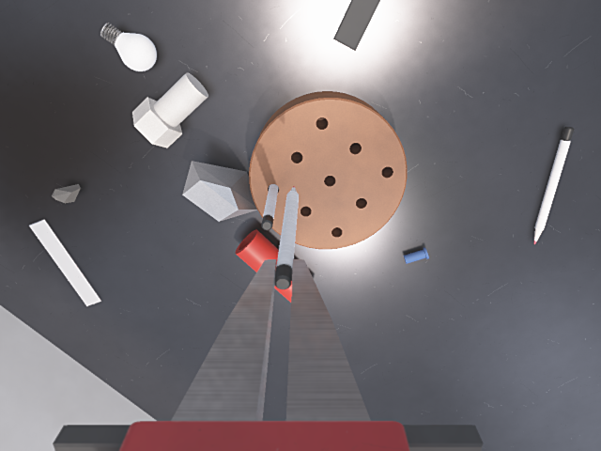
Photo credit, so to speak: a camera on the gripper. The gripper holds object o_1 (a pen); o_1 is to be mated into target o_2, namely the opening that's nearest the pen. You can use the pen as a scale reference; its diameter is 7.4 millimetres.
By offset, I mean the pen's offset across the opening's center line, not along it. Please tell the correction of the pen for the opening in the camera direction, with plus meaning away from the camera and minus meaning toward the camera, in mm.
-3.2 mm
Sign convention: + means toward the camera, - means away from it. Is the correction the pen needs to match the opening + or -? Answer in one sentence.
The correction is +.
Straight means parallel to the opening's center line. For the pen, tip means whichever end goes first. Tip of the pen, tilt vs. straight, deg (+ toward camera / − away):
3.3°
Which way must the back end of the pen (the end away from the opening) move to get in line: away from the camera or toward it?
Toward it
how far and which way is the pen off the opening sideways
1.2 mm left
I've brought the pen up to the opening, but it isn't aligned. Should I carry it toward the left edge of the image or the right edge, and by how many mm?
The right edge, 1.2 mm
